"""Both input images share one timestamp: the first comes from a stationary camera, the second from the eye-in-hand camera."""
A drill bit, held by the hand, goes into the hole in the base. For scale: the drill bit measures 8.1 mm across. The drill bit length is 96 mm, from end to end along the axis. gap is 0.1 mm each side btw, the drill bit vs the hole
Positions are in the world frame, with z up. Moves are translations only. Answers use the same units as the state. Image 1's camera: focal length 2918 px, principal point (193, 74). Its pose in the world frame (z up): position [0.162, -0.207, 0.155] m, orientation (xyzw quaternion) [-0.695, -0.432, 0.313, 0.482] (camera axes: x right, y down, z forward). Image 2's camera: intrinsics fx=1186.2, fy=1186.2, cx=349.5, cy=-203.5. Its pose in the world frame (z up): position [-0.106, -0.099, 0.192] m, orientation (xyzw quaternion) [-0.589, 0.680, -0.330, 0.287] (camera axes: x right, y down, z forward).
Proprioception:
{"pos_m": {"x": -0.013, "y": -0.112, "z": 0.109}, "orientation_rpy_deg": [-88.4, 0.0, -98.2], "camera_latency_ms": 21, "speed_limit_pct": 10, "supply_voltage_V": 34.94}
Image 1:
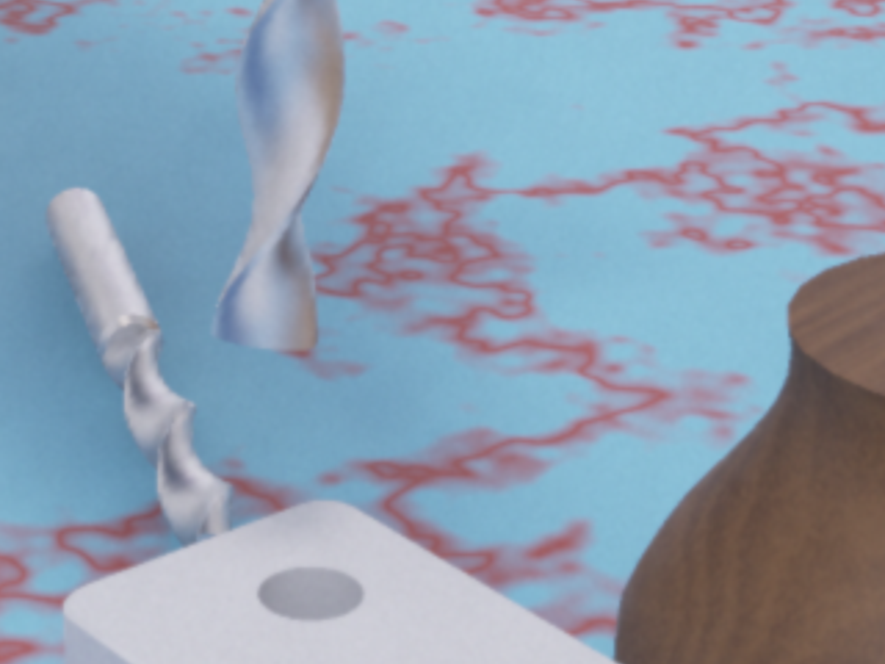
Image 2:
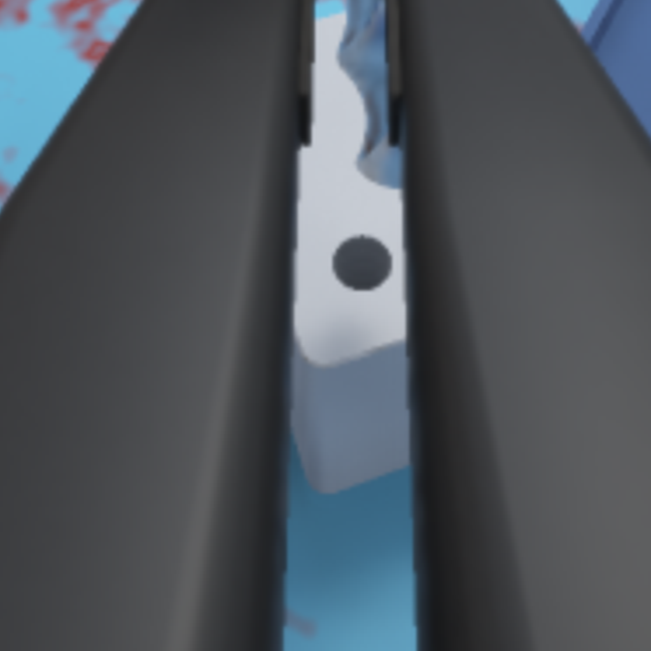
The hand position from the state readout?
{"x": -0.013, "y": -0.112, "z": 0.109}

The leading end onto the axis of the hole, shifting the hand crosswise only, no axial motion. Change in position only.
{"x": 0.001, "y": 0.003, "z": 0.000}

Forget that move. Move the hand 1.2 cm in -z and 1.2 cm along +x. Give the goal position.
{"x": -0.001, "y": -0.112, "z": 0.097}
